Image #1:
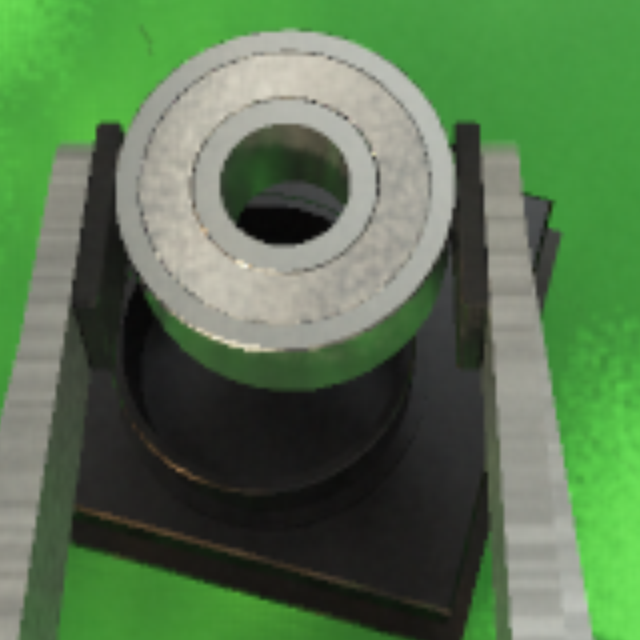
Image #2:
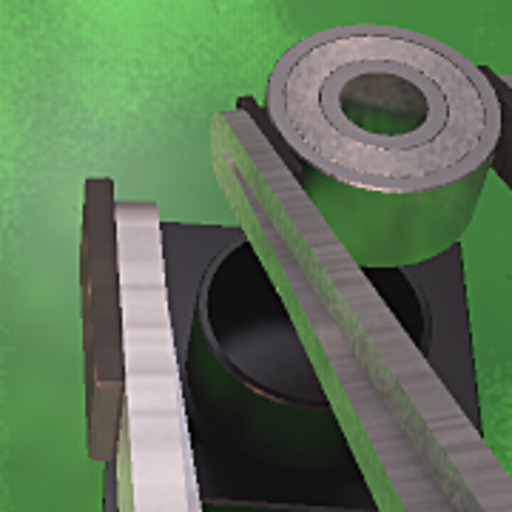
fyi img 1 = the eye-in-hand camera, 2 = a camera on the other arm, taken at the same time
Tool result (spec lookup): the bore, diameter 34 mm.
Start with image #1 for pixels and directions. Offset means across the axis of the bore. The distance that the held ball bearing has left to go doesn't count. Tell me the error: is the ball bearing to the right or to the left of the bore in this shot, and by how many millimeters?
To the right, 5 millimeters
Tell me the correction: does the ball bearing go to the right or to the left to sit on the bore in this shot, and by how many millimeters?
To the left, 5 millimeters
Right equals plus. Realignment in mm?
-5 mm
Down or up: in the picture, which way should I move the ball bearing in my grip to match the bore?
down
